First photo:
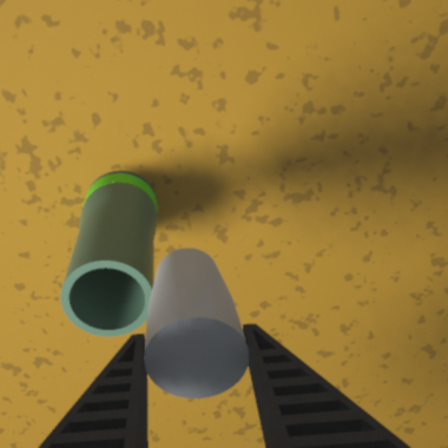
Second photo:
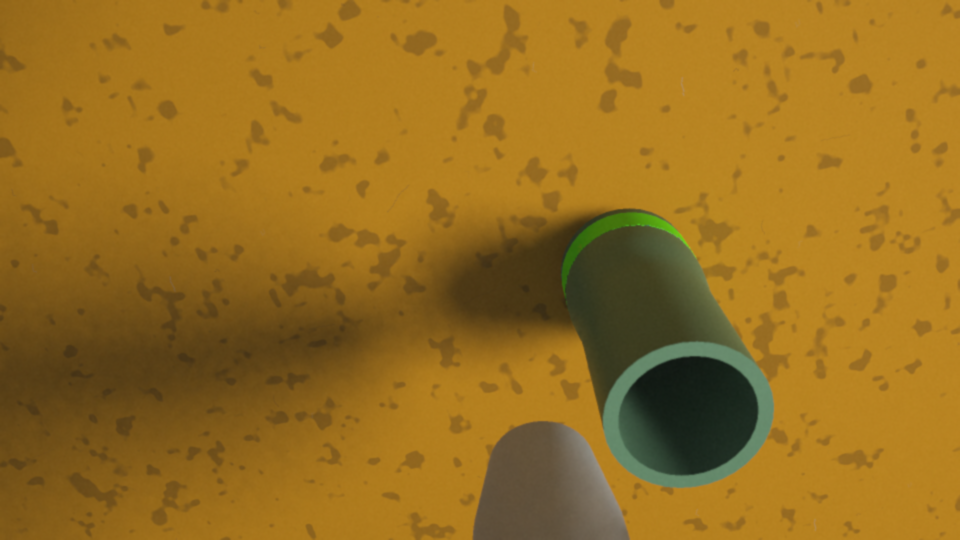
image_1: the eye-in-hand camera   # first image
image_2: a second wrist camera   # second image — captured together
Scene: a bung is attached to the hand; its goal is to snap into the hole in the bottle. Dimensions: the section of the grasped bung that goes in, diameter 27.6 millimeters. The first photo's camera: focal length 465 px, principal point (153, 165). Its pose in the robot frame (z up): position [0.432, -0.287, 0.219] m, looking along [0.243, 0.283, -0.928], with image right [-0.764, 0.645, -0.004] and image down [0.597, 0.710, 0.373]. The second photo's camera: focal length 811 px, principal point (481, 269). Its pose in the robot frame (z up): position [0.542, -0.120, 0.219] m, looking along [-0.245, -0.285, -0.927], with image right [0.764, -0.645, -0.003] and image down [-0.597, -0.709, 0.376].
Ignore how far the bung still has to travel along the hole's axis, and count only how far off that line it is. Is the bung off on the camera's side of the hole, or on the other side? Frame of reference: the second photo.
the other side
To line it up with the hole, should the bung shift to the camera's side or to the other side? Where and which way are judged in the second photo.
the camera's side
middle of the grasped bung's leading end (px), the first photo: (187, 274)
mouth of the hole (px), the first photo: (107, 300)
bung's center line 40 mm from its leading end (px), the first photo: (196, 359)
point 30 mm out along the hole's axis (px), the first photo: (97, 362)
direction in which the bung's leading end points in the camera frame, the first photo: [0.00, -0.37, 0.93]
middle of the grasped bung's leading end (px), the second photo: (541, 466)
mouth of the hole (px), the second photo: (688, 417)
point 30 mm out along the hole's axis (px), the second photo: (730, 516)
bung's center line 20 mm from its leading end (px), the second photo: (548, 531)
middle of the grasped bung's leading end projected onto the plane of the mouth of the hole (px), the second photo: (541, 465)
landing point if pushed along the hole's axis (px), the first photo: (187, 273)
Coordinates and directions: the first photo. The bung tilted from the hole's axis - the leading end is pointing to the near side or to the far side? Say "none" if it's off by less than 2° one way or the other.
none
